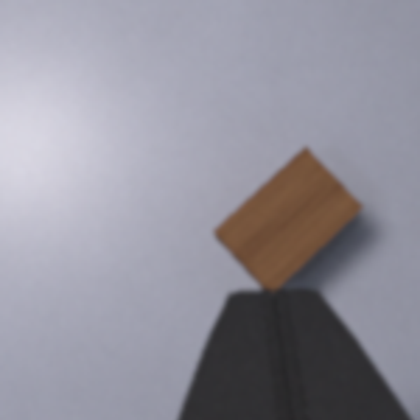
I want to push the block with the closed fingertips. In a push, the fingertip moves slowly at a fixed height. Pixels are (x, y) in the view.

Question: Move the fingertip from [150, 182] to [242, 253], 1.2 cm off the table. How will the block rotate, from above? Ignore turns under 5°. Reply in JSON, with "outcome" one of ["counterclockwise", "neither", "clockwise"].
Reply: {"outcome": "counterclockwise"}
